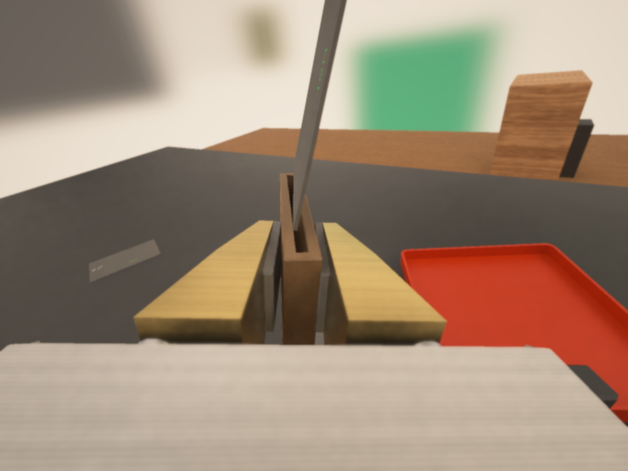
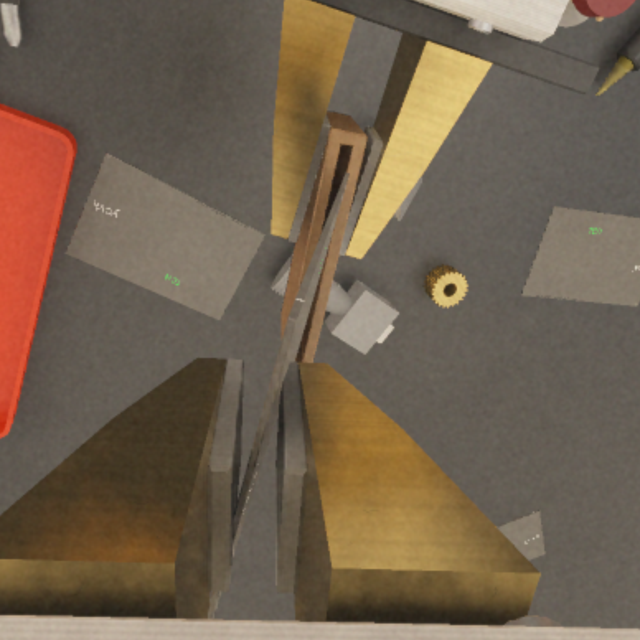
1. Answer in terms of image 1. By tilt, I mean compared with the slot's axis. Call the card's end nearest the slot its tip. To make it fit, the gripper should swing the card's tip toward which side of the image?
Right
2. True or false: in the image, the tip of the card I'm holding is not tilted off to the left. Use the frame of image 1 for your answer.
False
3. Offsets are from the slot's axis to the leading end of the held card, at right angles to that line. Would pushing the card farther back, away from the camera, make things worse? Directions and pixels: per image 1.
Yes
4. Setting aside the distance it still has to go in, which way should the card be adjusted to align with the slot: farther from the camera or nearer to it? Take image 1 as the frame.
Nearer
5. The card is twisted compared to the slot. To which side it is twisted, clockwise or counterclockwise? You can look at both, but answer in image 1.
Clockwise
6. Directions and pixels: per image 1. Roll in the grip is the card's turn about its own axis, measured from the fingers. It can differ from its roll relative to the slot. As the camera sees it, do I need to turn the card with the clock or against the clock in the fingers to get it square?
against
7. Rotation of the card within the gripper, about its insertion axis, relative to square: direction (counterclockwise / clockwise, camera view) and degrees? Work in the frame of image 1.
clockwise, 11°
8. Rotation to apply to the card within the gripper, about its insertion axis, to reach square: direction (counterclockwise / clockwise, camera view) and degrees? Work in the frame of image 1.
counterclockwise, 11°
